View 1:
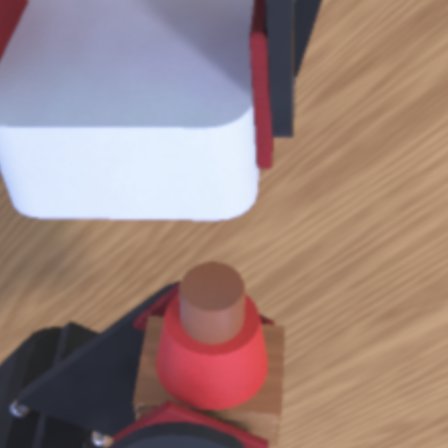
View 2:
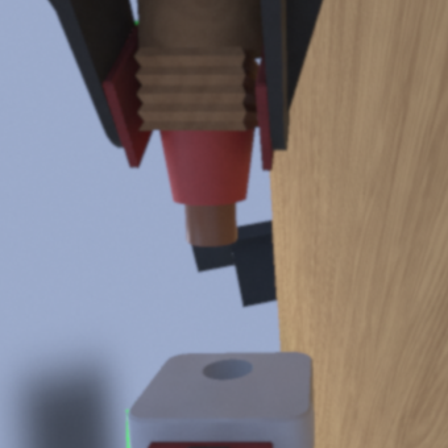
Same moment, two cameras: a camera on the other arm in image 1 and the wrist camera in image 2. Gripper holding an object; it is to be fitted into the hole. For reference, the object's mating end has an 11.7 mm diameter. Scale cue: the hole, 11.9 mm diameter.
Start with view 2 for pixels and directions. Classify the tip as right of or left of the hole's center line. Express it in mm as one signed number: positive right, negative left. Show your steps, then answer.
Tip at x=211, y=240, hole at x=227, y=369
Gap along the axis ≈ 30.4 mm
Pushed straight in, it lands at x=218, y=367
Its miss has a component of 9.0 px left
Scale that way ≈ 4.29 px/mm
Offset = 9.0 / 4.29 = 2.1 mm
Final answer: -2.1
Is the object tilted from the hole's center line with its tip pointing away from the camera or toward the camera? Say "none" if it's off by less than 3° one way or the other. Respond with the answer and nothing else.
Away
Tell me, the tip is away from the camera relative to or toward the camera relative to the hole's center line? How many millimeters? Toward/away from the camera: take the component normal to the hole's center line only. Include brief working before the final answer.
View 2: tip at x=211, y=240, hole at x=227, y=369
View 1: tip at x=212, y=286, hole at x=189, y=142
Let g be the gap along the axis, d the offset away from view 2's camera, and s the offset to the right in view 2
s ≈ -2.1 mm
In view 2 it looks 28.7 mm out along the axis: 0.92 g + 0.38 d = 28.7
In view 1 it looks 0.8 mm across the axis (right is positive): 0.92 d + 0.39 s = 0.8
Solving: g = 30.5 mm, d = 1.8 mm
Final answer: Away, 1.8 mm
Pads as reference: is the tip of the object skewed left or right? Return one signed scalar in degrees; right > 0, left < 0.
1
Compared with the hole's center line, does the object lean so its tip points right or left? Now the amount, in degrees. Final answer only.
Left, 1°
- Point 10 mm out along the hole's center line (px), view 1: x=195, y=191
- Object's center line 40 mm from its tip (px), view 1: x=212, y=400
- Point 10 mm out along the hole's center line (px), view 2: x=225, y=327
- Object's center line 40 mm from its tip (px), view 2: x=205, y=58
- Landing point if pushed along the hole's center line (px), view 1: x=195, y=152
